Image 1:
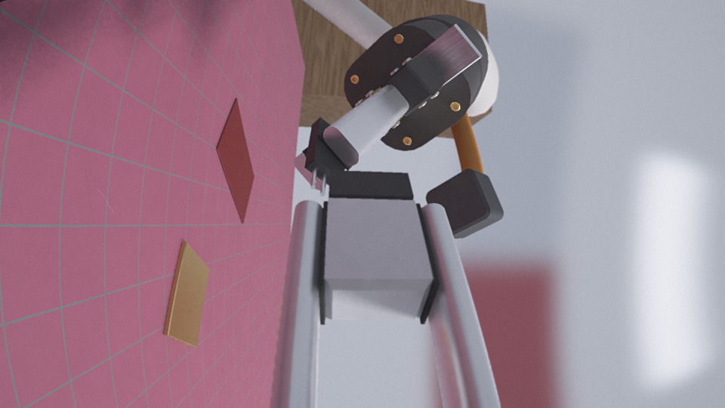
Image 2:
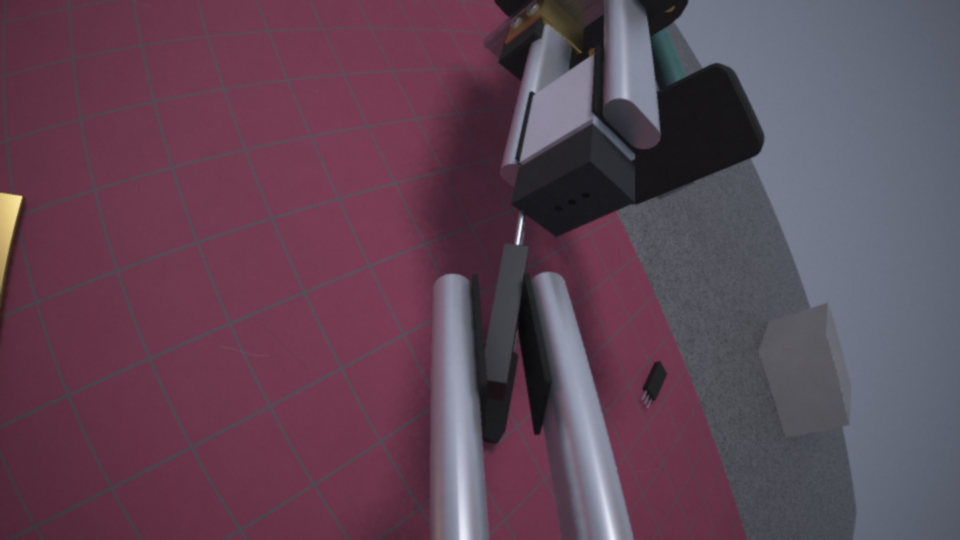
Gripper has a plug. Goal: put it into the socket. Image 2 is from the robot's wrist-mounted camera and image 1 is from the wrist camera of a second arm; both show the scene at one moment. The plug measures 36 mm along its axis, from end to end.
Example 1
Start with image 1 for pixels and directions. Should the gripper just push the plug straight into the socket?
No. Roll the plug 42° clockwise, as seen from its back end. Shift the plug 12.3 mm to the right and 1.2 mm nearer to the camera. Then slide it straight in.
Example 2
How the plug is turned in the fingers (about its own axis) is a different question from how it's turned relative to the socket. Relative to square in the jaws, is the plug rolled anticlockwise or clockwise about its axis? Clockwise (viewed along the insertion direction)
Anticlockwise
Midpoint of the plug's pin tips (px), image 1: (322, 194)
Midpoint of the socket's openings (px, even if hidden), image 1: (367, 191)
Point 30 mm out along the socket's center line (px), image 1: (362, 138)
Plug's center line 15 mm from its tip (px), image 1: (325, 163)
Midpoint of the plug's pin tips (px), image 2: (521, 222)
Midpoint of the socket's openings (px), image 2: (571, 203)
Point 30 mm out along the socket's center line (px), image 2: (552, 347)
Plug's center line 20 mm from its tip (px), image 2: (507, 308)
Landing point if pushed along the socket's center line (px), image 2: (522, 220)
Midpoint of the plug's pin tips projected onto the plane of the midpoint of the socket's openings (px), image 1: (322, 195)
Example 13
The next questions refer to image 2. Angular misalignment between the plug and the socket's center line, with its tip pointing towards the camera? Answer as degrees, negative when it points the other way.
1
